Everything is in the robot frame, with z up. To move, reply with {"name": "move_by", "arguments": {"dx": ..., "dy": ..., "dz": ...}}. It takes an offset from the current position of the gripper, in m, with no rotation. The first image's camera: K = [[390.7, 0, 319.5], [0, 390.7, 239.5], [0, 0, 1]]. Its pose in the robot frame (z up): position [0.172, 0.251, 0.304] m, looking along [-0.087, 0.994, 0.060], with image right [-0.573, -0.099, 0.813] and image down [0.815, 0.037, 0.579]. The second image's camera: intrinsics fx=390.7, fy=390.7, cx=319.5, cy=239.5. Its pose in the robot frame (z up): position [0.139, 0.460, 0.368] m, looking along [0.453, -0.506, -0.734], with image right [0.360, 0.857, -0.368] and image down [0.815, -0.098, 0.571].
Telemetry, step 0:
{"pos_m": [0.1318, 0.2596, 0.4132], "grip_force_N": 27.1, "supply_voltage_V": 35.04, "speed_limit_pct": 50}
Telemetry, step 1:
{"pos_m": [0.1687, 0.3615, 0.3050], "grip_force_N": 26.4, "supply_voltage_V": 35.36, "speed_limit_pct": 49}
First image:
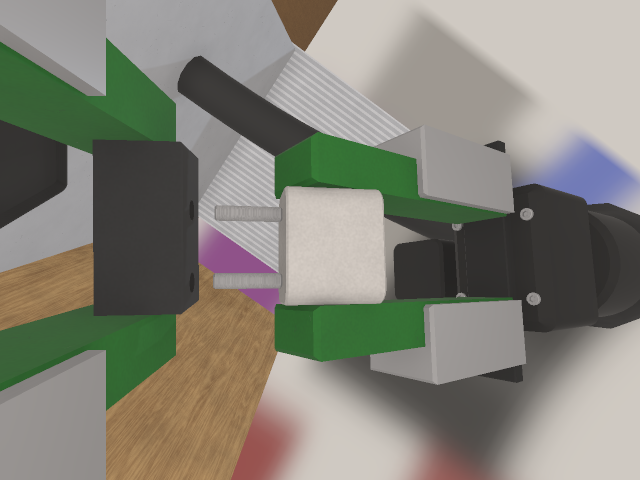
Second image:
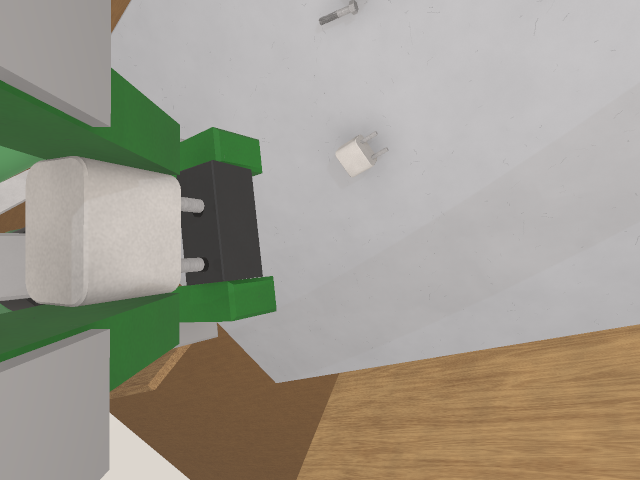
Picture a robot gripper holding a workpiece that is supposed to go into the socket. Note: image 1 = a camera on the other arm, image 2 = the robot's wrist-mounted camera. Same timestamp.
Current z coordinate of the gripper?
0.3050
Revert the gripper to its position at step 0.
{"name": "move_by", "arguments": {"dx": -0.0369, "dy": -0.1019, "dz": 0.1082}}
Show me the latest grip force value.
26.4 N
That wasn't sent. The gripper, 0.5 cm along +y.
{"name": "move_by", "arguments": {"dx": 0.0000, "dy": 0.0050, "dz": 0.0000}}
